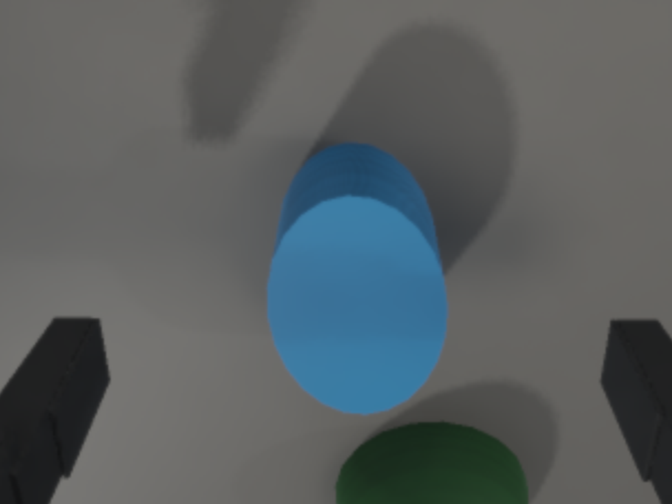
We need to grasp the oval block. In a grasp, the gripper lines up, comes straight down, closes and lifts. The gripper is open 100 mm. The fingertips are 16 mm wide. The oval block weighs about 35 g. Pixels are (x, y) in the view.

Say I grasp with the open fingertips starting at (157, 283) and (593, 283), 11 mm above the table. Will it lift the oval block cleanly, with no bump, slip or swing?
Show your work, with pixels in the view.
Way in: clear.
The fingers overlap it by 13 mm from their tips.
Width at the pads: 37 mm
Once gripped, the pads press on it head-on.
Weight: about 35 g
Center of mass: (357, 278), 2 mm horizontally from the middle of where it's gripped
The pads can hold that.
Answer: Yes
